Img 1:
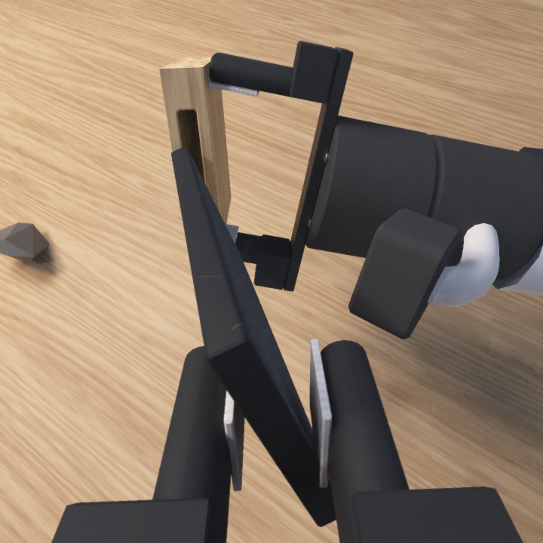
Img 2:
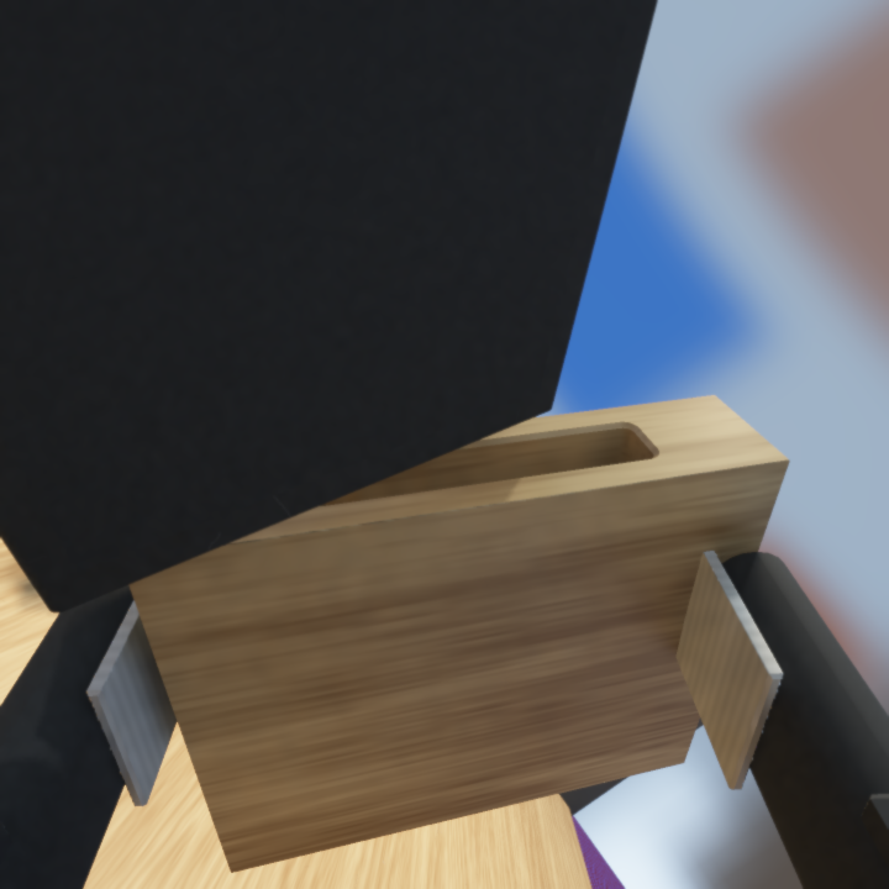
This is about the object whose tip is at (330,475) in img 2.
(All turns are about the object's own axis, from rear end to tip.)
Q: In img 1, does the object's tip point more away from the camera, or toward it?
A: away
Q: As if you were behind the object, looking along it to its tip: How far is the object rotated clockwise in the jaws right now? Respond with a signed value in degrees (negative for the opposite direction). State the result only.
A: -19
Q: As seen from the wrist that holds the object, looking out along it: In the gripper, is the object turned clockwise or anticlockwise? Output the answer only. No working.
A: anticlockwise
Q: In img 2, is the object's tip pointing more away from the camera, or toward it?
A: away
